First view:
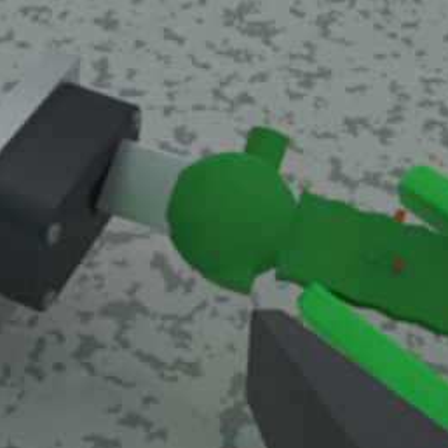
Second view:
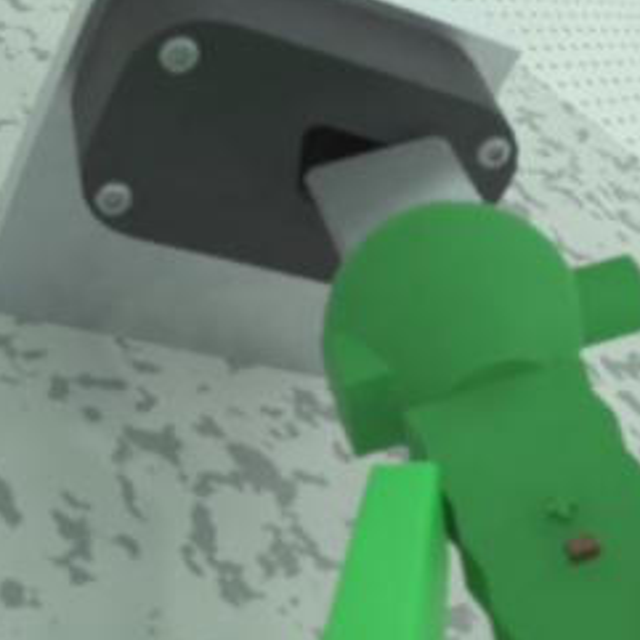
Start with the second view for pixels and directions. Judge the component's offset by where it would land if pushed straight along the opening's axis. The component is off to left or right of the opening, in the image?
Right
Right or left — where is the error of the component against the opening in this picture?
Right
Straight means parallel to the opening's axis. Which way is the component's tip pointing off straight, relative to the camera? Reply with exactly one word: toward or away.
toward
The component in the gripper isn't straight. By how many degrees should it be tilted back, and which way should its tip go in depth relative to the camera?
3°, tip away from the camera
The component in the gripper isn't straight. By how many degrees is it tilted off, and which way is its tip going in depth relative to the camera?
3°, tip toward the camera
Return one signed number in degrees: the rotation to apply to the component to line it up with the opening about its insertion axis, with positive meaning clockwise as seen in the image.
34
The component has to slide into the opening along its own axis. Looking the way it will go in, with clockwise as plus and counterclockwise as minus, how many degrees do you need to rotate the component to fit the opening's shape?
+34°
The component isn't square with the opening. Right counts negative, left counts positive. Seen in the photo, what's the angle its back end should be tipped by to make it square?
3°
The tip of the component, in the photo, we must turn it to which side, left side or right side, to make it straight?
right
